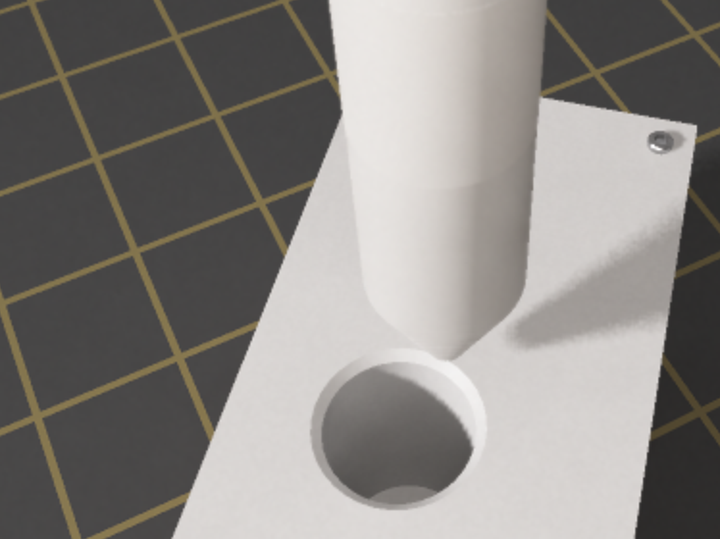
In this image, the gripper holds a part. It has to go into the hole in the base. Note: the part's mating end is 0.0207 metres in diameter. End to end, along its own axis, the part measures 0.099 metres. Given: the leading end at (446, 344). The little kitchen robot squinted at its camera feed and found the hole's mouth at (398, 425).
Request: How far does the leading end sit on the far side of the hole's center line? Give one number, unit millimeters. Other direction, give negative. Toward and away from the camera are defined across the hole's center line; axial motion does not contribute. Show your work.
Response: Leading end at (446, 344), hole at (398, 425)
Gap along the axis ≈ 6.1 mm
Pushed straight in, it lands at (446, 366)
Its miss has a component of 56.6 px away from the camera
Scale that way ≈ 6.46 px/mm
Offset = 56.6 / 6.46 = 8.8 mm
=> 8.8
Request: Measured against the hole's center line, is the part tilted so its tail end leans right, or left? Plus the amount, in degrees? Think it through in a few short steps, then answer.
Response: Leading end at (446, 344)
50 mm back along its center line: (440, 103)
If it were straight, that would be at (444, 103)
The difference has a component of 3.8 px left
At about 9.47 px/mm, that's 3.8 / 9.47 = 0.4 mm
Its tail end leans asin(0.4 / 50) = 0° that way
=> 0°
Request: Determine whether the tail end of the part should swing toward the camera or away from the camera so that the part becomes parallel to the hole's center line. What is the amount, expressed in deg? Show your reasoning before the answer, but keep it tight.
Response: If it were straight, the part would be seen about 30° from end-on
It's seen about 30° from end-on
Its tail end leans 30 - 30 = 0°
=> 0°
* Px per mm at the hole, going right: 7.3
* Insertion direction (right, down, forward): [0.00, 0.63, 0.78]
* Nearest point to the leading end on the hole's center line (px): (397, 404)
